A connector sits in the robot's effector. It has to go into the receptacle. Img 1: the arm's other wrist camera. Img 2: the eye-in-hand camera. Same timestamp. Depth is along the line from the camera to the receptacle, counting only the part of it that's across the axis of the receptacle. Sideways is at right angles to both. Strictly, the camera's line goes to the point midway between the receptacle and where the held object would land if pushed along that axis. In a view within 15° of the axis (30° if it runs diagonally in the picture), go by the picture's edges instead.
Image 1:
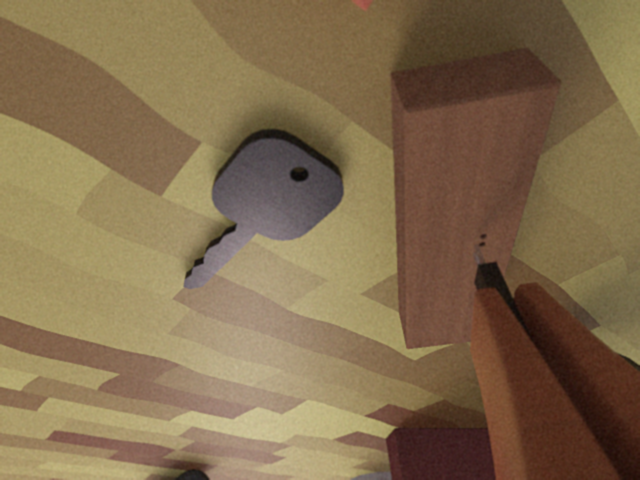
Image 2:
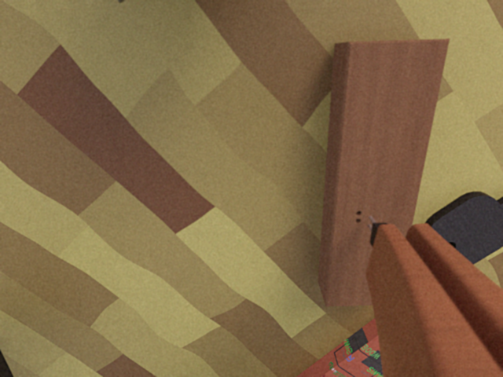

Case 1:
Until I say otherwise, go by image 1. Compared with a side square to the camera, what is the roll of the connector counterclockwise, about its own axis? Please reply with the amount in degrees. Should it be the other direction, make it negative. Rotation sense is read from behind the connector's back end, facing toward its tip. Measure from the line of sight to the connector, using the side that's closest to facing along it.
-20
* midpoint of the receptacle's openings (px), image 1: (483, 240)
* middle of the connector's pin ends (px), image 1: (475, 249)
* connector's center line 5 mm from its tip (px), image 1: (483, 268)
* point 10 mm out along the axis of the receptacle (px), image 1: (500, 278)
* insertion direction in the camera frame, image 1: [-0.05, -0.73, 0.68]
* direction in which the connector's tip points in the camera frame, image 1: [-0.05, -0.73, 0.68]
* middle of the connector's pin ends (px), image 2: (369, 221)
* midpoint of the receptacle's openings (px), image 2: (358, 217)
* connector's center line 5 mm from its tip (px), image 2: (376, 230)
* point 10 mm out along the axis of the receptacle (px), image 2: (371, 235)
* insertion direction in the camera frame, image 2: [-0.01, -0.39, 0.92]
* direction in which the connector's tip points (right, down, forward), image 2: [-0.01, -0.39, 0.92]
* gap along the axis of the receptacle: 2.3 mm
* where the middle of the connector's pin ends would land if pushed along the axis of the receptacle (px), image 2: (366, 217)
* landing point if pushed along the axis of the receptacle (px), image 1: (471, 241)
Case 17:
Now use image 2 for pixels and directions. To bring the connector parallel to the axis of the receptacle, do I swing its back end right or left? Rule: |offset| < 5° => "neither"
neither
